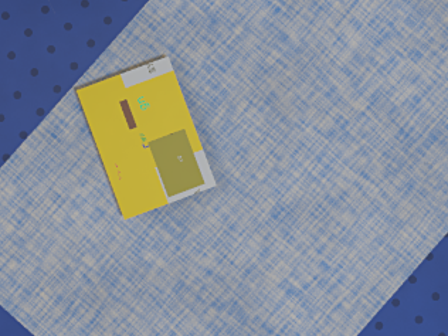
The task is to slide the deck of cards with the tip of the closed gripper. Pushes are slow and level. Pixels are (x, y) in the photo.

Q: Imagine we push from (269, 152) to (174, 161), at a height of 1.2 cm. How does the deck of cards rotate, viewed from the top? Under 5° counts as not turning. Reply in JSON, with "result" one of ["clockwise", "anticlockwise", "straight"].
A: {"result": "clockwise"}
